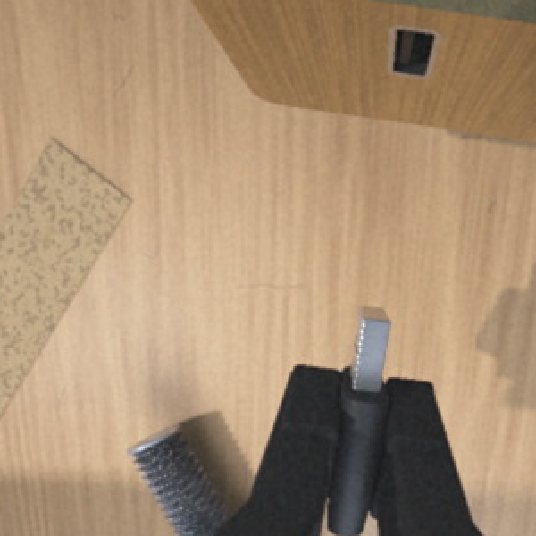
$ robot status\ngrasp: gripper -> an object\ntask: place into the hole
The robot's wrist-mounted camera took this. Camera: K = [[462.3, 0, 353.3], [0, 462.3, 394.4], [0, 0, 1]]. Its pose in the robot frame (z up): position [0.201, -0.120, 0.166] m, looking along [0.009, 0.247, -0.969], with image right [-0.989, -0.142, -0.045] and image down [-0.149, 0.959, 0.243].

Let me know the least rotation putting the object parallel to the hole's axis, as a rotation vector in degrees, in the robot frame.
[6, 0, 0]
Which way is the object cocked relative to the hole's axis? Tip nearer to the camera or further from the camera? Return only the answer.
Nearer
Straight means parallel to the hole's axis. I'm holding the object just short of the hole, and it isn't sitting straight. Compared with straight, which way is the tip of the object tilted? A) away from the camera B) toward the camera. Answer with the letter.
B
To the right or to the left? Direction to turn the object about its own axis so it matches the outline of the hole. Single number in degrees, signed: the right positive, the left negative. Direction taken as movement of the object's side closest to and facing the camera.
-5.2
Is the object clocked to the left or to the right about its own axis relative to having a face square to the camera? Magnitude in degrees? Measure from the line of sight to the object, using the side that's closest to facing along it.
Right, 5.7 degrees
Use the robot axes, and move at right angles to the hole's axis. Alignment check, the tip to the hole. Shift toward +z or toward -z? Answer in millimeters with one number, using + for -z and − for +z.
-5.0
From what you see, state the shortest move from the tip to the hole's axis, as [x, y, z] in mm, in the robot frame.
[0.3, 0.0, 5.0]
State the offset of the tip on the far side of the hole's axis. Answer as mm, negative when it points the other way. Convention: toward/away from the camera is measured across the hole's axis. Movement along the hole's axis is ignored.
5.0
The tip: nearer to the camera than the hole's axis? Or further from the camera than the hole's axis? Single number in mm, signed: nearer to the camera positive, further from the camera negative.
-5.0
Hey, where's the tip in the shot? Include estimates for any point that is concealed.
(374, 312)
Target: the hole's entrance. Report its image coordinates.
(412, 54)
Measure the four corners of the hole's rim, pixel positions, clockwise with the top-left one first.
(396, 28), (435, 33), (425, 76), (392, 71)
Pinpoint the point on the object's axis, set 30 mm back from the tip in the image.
(350, 470)
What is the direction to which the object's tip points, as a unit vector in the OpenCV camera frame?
[0.13, -0.93, -0.34]
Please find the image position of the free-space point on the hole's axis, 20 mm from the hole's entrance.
(388, 209)
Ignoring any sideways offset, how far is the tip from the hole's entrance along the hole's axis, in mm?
35.4 mm
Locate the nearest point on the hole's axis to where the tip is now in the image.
(372, 314)
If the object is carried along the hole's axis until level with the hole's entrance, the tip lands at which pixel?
(411, 70)
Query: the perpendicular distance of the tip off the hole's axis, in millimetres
5.0 mm
